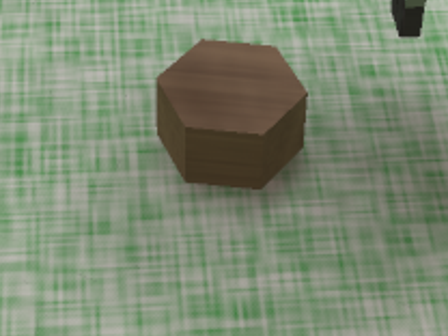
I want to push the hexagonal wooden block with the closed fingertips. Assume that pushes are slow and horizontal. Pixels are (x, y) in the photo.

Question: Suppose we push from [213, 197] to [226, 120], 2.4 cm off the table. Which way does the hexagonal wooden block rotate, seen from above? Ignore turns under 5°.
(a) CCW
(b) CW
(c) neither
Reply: c
